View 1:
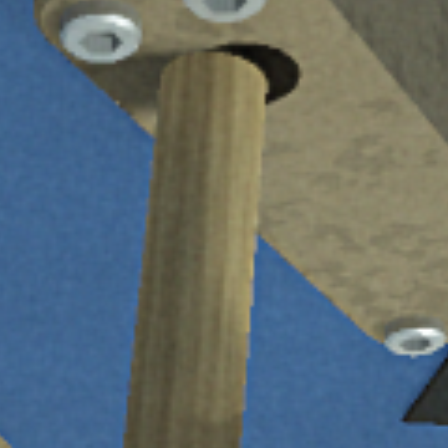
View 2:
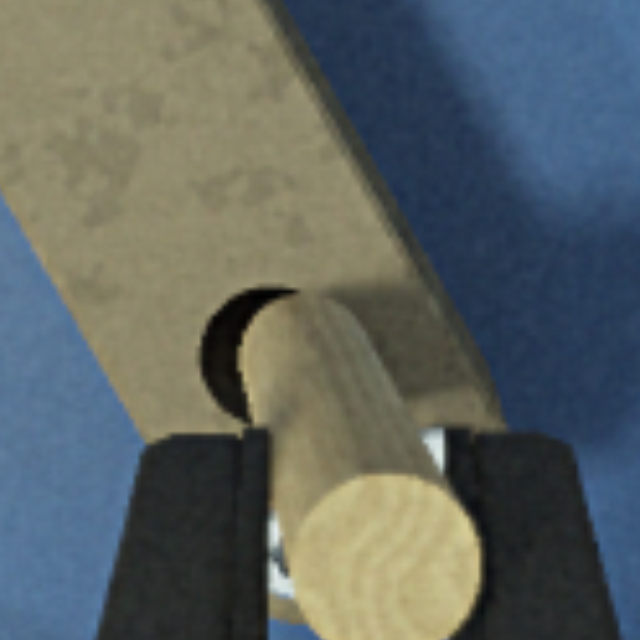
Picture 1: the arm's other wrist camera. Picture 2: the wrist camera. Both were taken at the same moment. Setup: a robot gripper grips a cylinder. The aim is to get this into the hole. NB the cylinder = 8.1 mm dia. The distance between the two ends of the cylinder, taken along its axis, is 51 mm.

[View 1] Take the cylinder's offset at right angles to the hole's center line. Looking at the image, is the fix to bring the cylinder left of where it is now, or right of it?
The fix is to bring it right.

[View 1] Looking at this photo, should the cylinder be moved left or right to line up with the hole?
It should be moved right.

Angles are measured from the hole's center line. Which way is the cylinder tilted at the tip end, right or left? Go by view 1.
Right

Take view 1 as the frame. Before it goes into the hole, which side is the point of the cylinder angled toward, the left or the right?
It's angled toward the right.

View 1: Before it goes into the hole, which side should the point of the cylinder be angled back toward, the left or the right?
It should be angled back toward the left.
